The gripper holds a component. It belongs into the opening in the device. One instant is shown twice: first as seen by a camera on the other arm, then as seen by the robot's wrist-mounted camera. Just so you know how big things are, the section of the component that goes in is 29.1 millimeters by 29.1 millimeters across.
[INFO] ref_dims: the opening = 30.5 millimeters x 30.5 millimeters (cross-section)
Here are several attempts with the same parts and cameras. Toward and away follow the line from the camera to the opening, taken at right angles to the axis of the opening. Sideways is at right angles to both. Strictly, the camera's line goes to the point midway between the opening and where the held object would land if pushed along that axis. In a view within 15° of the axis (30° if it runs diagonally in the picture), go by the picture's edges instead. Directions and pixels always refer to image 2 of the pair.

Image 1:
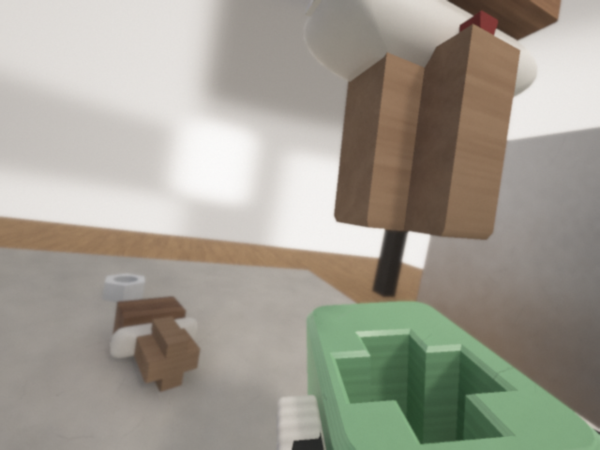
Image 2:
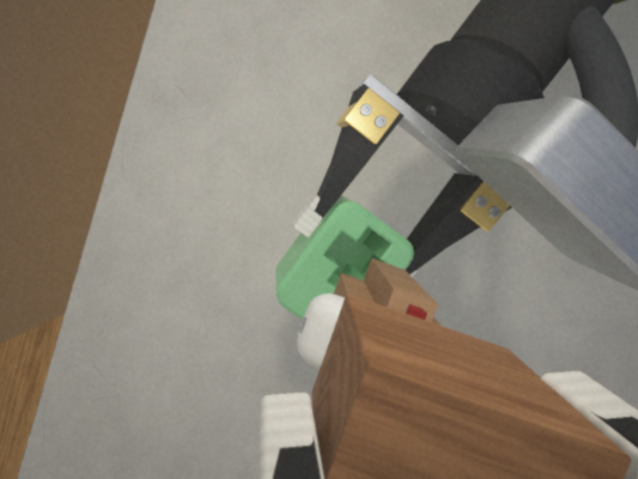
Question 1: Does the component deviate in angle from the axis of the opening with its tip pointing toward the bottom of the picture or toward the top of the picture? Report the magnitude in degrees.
3° down

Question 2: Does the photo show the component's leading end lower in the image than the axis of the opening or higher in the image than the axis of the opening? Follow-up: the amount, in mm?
4.3 mm lower

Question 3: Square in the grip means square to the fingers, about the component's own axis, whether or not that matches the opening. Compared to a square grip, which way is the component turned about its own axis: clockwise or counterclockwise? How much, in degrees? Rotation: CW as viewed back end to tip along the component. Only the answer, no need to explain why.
20° clockwise

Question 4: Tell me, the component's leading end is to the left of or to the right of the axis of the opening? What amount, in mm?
3.0 mm left
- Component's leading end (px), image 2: (373, 300)

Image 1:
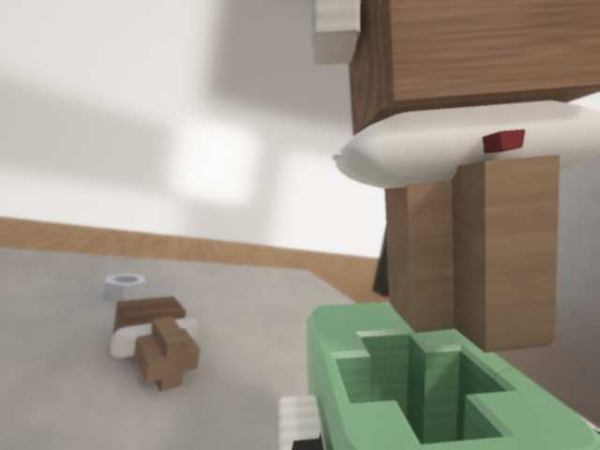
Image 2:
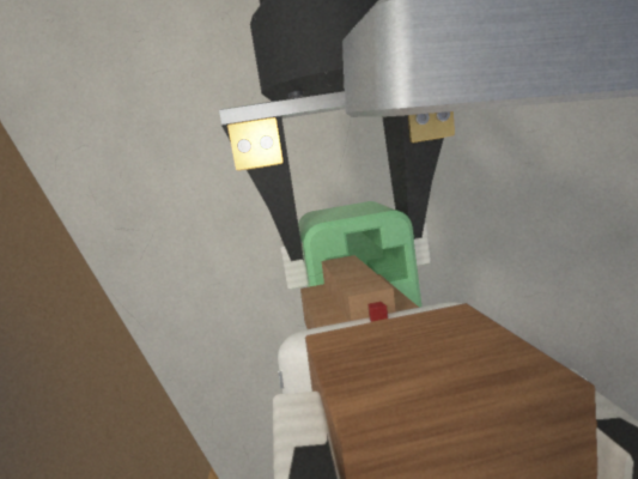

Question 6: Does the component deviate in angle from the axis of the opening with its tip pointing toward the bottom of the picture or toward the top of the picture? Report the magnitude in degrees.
1° down

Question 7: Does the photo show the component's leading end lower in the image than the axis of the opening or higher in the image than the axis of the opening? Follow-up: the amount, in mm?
6.0 mm lower

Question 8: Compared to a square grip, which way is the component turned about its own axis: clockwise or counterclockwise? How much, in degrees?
6° counterclockwise

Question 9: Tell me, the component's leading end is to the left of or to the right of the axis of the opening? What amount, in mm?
12.7 mm left
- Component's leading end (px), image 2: (341, 296)

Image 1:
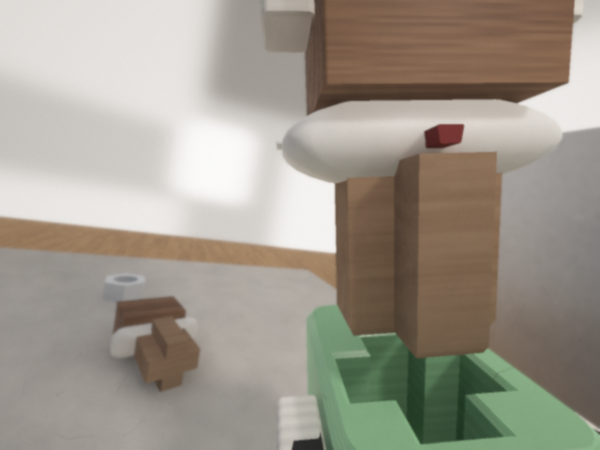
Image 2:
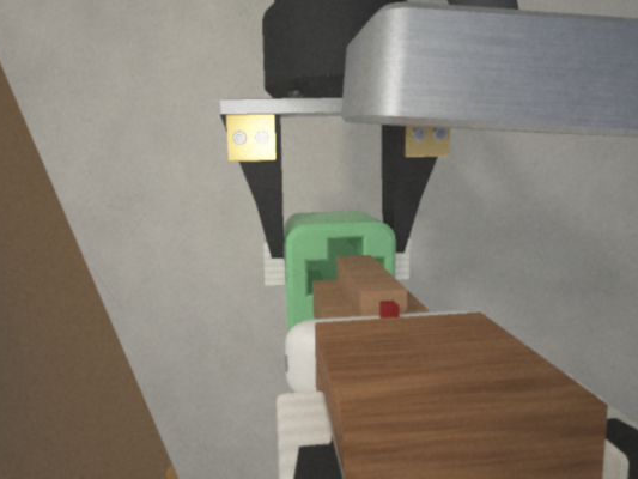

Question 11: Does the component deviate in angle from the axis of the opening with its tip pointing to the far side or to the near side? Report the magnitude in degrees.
1° to the near side

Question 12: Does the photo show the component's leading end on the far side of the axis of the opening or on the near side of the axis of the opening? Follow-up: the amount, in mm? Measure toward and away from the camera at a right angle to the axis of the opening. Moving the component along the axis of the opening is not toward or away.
2.1 mm to the far side

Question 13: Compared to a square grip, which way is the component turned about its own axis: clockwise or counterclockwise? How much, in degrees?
0°

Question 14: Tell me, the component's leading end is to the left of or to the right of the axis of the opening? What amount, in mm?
1.4 mm left
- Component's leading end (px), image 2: (352, 294)
